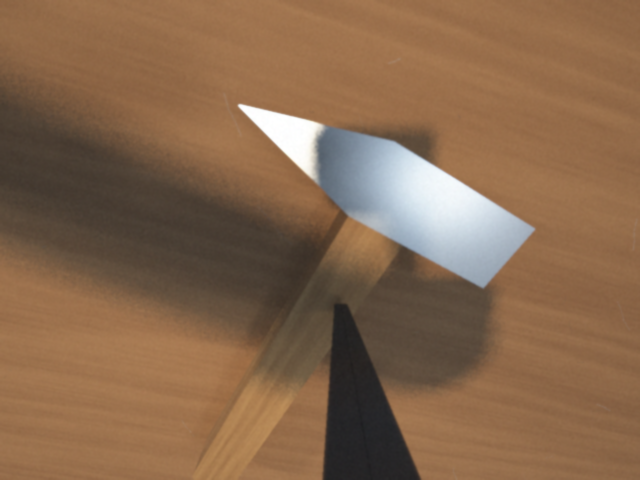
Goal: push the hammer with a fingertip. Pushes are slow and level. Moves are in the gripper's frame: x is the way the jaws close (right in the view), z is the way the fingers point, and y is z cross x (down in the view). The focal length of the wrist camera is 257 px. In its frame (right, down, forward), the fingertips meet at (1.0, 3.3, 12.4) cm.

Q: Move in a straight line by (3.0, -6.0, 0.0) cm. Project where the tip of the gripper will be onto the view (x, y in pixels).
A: (419, 182)

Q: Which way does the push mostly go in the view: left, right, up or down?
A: up

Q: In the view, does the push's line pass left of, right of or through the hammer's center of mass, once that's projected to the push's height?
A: Through it

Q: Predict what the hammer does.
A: It slides along with almost no turn.

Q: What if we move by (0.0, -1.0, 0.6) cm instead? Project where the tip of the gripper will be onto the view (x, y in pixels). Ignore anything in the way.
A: (339, 282)

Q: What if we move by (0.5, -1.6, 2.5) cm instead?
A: (345, 257)

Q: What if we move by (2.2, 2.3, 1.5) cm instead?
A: (376, 325)
